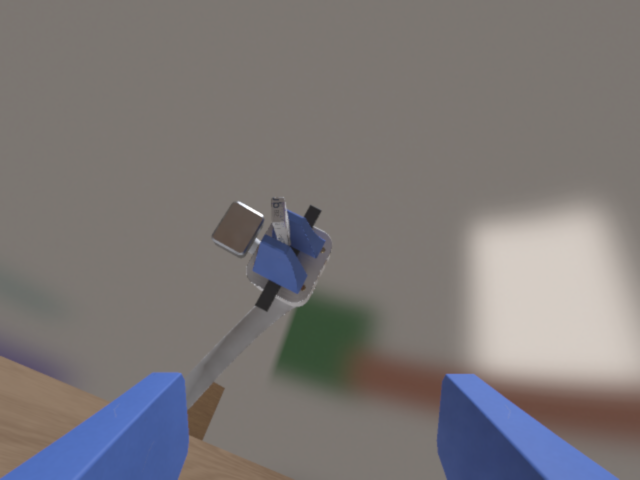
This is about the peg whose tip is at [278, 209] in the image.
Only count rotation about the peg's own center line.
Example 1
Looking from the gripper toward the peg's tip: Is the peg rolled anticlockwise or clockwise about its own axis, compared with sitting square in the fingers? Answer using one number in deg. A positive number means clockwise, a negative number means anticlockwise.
31
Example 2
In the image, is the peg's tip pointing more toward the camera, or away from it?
toward
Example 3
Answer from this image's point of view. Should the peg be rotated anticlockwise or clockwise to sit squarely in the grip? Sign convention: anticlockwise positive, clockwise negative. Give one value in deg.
-31
